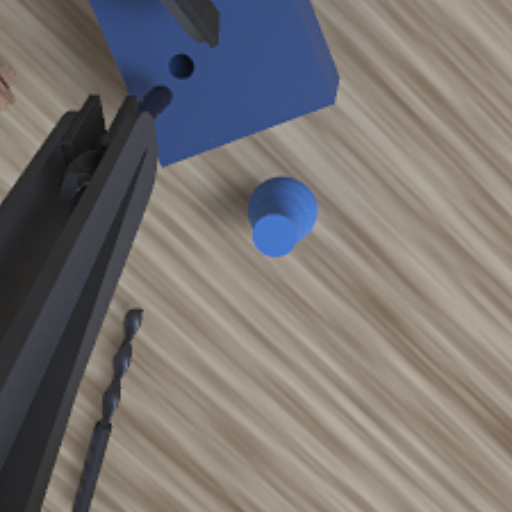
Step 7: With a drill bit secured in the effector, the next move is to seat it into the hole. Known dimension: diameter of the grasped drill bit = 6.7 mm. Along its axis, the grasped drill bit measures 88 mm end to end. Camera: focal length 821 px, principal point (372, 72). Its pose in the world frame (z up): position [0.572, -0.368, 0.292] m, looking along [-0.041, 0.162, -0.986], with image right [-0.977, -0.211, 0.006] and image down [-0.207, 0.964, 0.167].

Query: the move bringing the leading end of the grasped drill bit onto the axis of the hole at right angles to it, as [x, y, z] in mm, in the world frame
[-2.5, -7.9, 0.0]
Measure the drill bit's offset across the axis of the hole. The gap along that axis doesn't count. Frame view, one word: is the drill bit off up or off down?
down
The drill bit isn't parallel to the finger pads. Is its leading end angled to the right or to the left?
Left
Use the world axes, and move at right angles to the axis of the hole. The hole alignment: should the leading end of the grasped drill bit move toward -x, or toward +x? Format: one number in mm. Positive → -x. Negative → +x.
2.5
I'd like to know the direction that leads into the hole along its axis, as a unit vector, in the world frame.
[0.00, 0.00, -1.00]
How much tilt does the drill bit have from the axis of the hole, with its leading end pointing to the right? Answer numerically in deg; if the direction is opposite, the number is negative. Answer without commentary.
-3
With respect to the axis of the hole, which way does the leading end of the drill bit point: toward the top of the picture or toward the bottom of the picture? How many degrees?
0°
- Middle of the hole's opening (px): (181, 66)
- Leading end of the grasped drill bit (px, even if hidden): (161, 95)
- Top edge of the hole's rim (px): (180, 53)
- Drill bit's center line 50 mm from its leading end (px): (119, 138)
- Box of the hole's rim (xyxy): [168, 53, 193, 79]
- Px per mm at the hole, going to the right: 3.3
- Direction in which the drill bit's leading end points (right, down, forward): [-0.06, -0.17, 0.98]
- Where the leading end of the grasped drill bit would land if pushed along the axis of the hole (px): (168, 90)
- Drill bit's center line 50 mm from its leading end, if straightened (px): (108, 137)
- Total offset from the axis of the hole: 8.3 mm
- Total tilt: 3°
